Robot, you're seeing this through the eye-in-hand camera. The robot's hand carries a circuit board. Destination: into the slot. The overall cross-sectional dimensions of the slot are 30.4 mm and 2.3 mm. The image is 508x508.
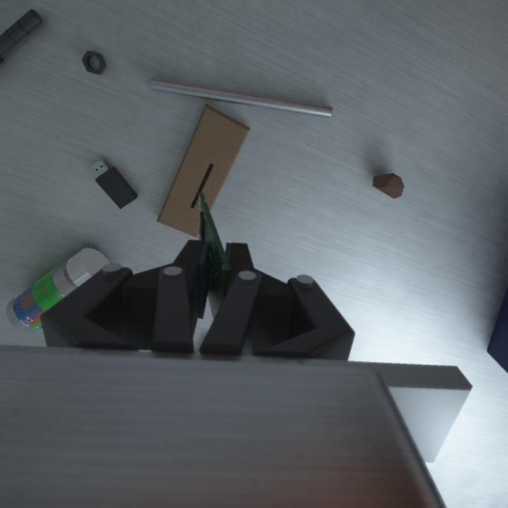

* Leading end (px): (200, 226)
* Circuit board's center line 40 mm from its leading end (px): (218, 287)

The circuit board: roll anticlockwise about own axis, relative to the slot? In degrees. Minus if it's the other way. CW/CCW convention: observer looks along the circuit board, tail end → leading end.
22.9

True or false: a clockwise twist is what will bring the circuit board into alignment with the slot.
True
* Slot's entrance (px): (201, 186)

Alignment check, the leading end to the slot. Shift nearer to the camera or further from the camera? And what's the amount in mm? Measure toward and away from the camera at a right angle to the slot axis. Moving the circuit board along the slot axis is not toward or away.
Further, 6 mm

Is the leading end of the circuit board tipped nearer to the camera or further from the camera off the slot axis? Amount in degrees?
Nearer, 3.8°

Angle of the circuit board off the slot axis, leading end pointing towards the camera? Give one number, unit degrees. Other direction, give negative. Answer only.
3.8

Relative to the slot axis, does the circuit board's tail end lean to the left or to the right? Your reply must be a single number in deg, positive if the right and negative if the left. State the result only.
10.7

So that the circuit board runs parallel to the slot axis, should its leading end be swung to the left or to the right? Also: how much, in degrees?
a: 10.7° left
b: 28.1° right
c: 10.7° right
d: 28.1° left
c
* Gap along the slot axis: 73 mm
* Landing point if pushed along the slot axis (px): (205, 178)
